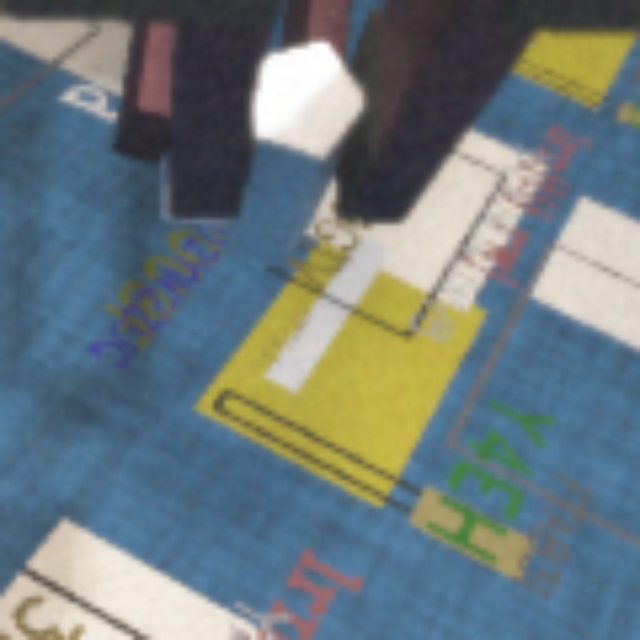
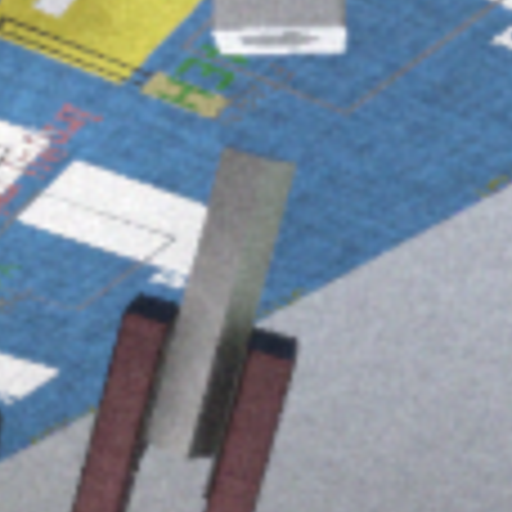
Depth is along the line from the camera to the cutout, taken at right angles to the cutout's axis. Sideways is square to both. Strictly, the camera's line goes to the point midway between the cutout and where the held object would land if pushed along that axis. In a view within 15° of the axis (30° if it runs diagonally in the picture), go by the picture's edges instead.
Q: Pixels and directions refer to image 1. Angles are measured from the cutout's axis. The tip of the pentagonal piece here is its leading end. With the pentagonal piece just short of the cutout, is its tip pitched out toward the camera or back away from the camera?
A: Back away from the camera
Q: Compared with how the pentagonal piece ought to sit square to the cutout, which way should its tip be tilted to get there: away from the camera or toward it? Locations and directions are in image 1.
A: Toward it
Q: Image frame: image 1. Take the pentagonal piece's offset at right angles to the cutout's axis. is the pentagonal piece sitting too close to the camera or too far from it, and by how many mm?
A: too close to the camera, 22.0 mm
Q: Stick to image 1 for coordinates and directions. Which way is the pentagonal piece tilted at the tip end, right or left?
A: Right
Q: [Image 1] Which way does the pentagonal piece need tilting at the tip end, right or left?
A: Left
